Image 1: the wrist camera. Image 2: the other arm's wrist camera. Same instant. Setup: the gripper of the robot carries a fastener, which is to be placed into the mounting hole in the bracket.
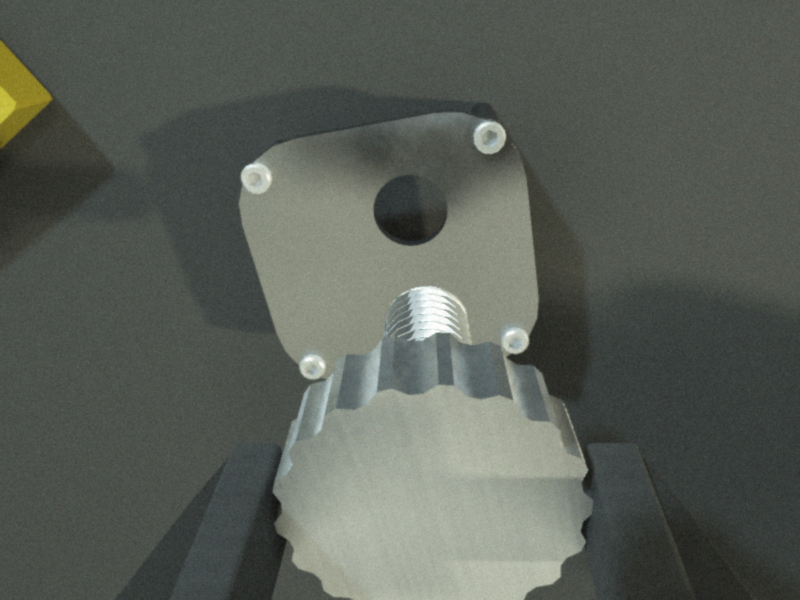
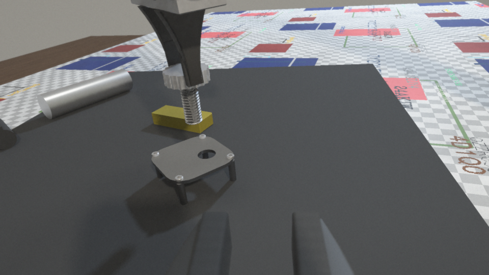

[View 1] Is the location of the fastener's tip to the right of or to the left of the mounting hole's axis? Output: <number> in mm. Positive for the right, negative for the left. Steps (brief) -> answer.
Tip at (426, 321), mounting hole at (410, 211)
Gap along the axis ≈ 30.2 mm
Pushed straight in, it lands at (430, 243)
Its miss has a component of 22.5 px to the right
Scale that way ≈ 5.42 px/mm
Offset = 22.5 / 5.42 = 4.2 mm
So: 4.2
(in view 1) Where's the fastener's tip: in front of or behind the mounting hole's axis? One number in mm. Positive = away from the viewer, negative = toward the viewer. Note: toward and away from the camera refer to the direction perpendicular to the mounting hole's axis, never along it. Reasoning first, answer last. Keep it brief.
View 1: tip at (426, 321), mounting hole at (410, 211)
View 2: tip at (194, 120), mounting hole at (206, 154)
Let g be the gap along the axis, d the offset away from view 1's camera, and s the offset to the right in view 1
s ≈ 4.1 mm
In view 1 it looks 15.1 mm out along the axis: 0.32 g + 0.95 d - 0.05 s = 15.1
In view 2 it looks 23.6 mm out along the axis: 0.87 g - 0.09 d - 0.49 s = 23.6
Solving: g = 30.1 mm, d = 6.0 mm
So: 6.0
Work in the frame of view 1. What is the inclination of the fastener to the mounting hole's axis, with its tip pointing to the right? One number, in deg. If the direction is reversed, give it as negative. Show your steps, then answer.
Tip at (426, 321)
30 mm back along its center line: (430, 467)
If it were straight, that would be at (419, 466)
The difference has a component of 10.6 px to the right
At about 10.07 px/mm, that's 10.6 / 10.07 = 1.1 mm
Its tail end leans asin(1.1 / 30) = 2° that way, so its tip points to the left
So: -2
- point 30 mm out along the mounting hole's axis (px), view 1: (400, 280)
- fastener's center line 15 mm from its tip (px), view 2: (190, 100)
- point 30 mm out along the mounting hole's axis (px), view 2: (201, 117)
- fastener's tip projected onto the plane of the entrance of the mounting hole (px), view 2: (200, 158)
